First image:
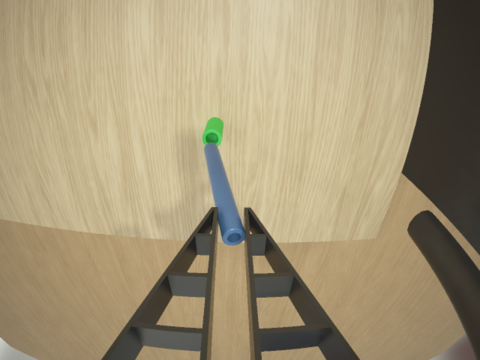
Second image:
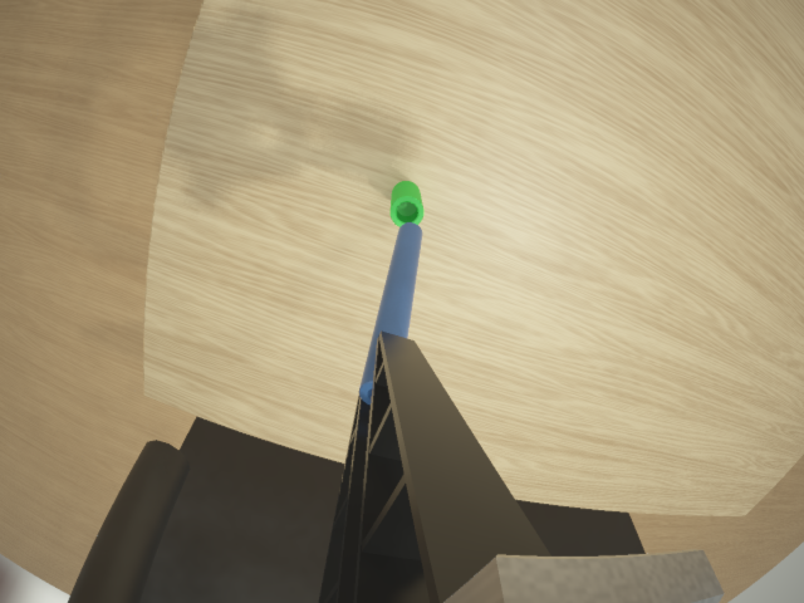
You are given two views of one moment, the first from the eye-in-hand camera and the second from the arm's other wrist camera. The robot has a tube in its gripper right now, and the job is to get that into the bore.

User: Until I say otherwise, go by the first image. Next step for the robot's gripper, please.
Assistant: Swing the tube's rear end 10.9 degrees left, pivoting on its leading end. Move the tube 1.2 mm left and 2.2 mm farther from the camera. Then guide it straight in.

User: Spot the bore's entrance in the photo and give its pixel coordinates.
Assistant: [211, 139]

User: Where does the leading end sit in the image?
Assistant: [211, 149]

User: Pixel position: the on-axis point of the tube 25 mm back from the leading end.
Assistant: [214, 163]

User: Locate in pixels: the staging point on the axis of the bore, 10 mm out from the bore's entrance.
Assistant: [211, 142]

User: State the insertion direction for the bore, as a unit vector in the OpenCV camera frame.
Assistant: [-0.02, -0.49, 0.87]

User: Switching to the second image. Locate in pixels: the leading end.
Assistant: [410, 233]

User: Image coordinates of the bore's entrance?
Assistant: [407, 212]

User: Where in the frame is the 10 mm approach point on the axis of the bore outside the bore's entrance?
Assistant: [407, 217]

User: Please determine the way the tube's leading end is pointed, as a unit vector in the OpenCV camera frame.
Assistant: [0.11, -0.59, 0.80]

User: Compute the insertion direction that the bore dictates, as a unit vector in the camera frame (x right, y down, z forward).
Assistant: [0.00, -0.46, 0.89]

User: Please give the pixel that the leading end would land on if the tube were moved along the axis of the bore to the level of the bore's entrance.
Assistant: [409, 216]

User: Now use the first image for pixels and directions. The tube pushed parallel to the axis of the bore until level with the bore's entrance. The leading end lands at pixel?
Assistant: [213, 137]
